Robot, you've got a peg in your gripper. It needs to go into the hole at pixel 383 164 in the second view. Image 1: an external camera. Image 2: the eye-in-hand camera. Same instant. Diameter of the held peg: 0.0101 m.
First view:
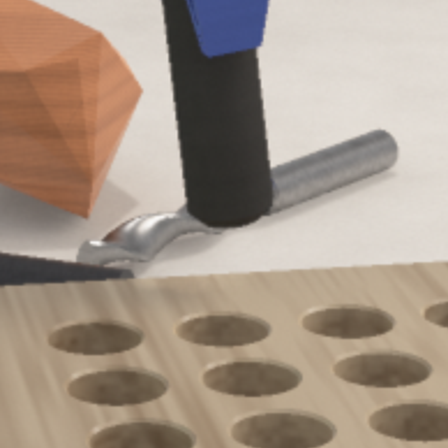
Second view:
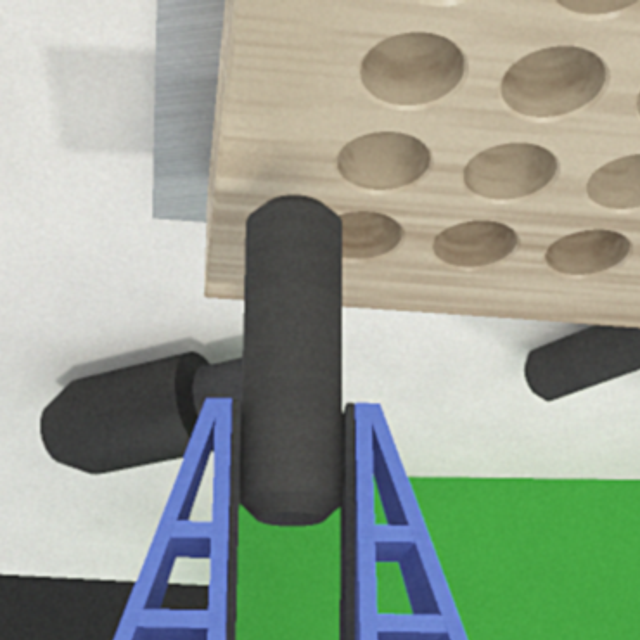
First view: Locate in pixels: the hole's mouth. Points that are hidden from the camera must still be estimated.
[222, 328]

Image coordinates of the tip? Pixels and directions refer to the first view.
[232, 218]

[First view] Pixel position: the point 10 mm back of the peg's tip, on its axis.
[222, 135]

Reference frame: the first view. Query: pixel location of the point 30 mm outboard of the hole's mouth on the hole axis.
[227, 65]

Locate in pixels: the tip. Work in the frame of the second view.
[294, 210]

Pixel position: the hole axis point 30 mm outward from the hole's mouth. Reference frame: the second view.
[390, 409]

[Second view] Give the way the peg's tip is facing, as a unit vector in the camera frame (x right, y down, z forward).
[0.01, -0.97, 0.23]

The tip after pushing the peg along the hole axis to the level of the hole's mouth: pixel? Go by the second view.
[294, 138]

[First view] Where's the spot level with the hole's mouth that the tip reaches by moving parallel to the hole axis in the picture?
[230, 295]

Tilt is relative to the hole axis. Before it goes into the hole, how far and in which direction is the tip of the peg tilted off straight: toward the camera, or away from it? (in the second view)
8° toward the camera

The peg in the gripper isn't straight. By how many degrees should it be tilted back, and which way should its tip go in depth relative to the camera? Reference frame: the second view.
8°, tip away from the camera

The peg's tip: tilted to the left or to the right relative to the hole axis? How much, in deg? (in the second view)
1° right

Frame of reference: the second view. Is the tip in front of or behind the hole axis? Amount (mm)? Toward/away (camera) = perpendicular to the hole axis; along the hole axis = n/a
4.9 mm in front

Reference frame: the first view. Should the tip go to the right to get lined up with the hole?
No
